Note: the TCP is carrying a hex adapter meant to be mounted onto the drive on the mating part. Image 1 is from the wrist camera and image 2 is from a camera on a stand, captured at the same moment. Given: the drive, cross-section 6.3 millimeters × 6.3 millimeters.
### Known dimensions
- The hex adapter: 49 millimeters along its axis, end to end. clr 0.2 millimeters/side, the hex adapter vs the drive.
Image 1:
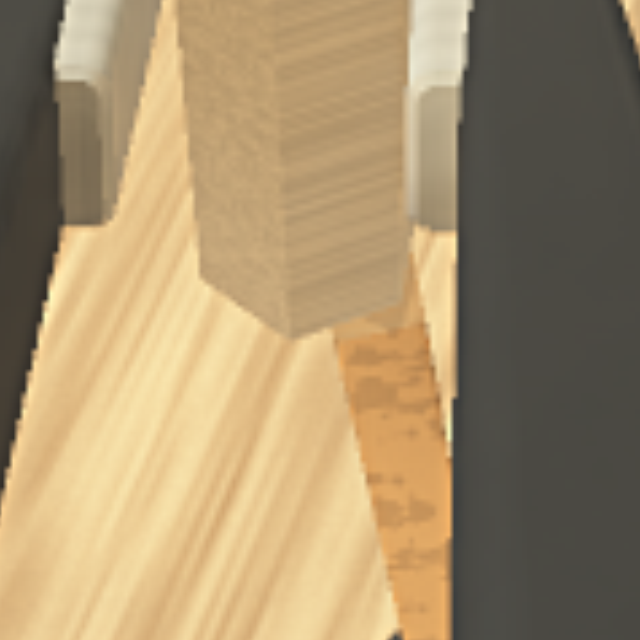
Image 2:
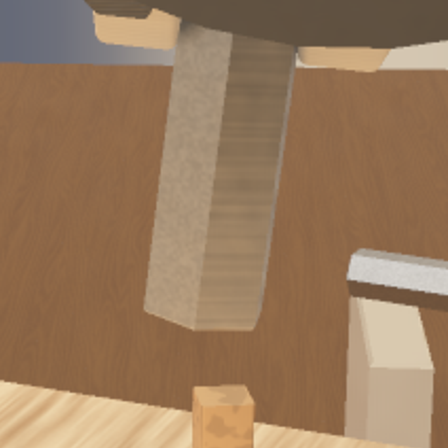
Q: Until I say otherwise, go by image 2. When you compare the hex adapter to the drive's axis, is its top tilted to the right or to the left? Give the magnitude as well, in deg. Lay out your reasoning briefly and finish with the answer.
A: Lower end at (202, 311)
30 mm back along its center line: (236, 58)
If it were straight, that would be at (208, 56)
The difference has a component of 28.0 px to the right
At about 9.0 px/mm, that's 28.0 / 9.0 = 3.1 mm
Its top leans asin(3.1 / 30) = 6° that way, so its lower end points to the left
Answer: right, 6°
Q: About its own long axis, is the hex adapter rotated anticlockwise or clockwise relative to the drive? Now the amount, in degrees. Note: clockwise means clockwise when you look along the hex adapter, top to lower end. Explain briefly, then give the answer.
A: Across its lower end, its midline runs from (147, 311) to (257, 310)
Matched to the drive, that would run from (143, 307) to (261, 315)
So it's rolled about 12° anticlockwise
Answer: anticlockwise, 12°
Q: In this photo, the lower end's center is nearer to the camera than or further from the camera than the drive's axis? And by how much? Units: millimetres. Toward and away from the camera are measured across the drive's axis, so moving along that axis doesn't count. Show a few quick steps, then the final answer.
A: Image 2: lower end at (202, 311), drive at (223, 395)
Image 1: lower end at (310, 243), drive at (372, 292)
Let g be the gap along the axis, d the offset away from image 2's camera, and s the offset to the right in image 2
s ≈ -2.6 mm
In image 2 it looks 9.6 mm out along the axis: 0.93 g + 0.36 d = 9.6
In image 1 it looks 3.9 mm out along the axis: 0.53 g + 0.83 d - 0.17 s = 3.9
Solving: g = 11.6 mm, d = -3.2 mm
Answer: nearer, 3.2 mm
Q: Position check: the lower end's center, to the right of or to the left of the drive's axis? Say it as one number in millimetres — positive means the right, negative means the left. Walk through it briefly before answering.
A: Lower end at (202, 311), drive at (223, 395)
Gap along the axis ≈ 11.6 mm
Pushed straight on, it lands at (200, 405)
Its miss has a component of 22.4 px to the left
Scale that way ≈ 8.53 px/mm
Offset = 22.4 / 8.53 = 2.6 mm
Answer: -2.6
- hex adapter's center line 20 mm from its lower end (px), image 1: (303, 55)
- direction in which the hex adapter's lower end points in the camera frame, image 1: [-0.05, 0.69, 0.72]
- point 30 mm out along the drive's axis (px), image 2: (229, 150)
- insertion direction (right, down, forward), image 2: [0.01, 0.96, 0.27]
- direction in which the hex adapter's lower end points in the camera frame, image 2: [-0.09, 0.96, 0.28]
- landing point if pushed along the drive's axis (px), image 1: (332, 337)
